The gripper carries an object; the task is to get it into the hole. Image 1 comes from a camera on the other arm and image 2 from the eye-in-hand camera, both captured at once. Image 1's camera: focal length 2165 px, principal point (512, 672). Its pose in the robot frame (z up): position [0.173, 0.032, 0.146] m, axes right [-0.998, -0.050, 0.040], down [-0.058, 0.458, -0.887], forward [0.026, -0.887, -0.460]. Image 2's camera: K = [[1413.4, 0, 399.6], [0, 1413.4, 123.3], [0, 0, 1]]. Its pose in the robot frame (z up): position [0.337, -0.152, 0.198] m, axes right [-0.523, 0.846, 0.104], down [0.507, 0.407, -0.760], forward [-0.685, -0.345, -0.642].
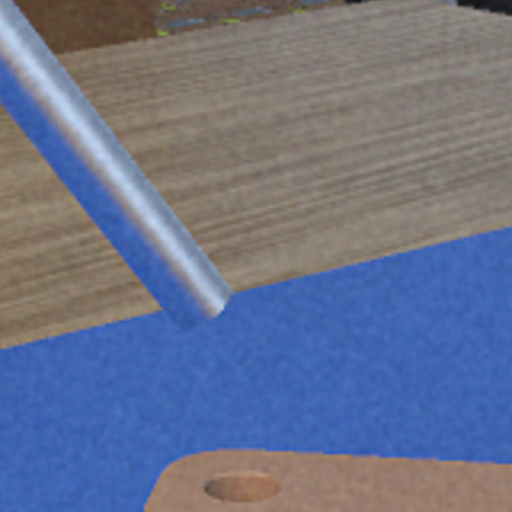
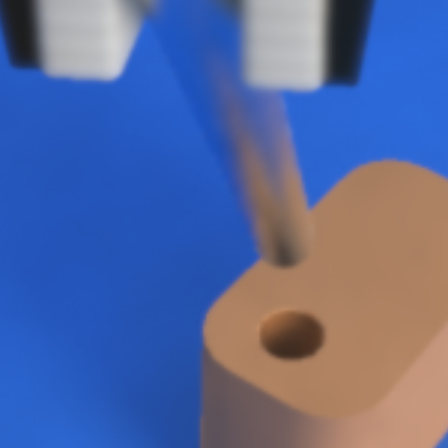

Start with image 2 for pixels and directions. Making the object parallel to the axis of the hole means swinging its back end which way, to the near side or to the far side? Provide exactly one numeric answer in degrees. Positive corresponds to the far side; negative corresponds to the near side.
+35
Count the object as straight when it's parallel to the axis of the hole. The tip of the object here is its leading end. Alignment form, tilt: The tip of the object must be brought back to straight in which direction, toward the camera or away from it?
The tip must be brought back 35° toward the camera.
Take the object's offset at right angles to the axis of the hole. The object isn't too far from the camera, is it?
No, it isn't.
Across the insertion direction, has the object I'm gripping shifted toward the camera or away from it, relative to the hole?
It has shifted toward the camera.
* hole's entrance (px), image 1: (242, 486)
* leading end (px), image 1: (204, 307)
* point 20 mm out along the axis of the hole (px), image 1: (239, 339)
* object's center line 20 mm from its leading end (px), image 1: (107, 182)
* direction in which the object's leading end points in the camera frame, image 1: [0.50, 0.65, 0.57]
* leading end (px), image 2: (284, 238)
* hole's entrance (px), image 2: (291, 333)
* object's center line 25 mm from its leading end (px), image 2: (270, 199)
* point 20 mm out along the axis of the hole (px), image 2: (298, 239)
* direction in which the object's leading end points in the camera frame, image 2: [-0.01, 0.26, 0.96]
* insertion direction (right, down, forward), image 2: [-0.10, 0.76, 0.64]
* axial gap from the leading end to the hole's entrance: 23.9 mm
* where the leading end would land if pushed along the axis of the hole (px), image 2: (275, 352)
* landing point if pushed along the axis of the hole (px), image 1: (208, 485)
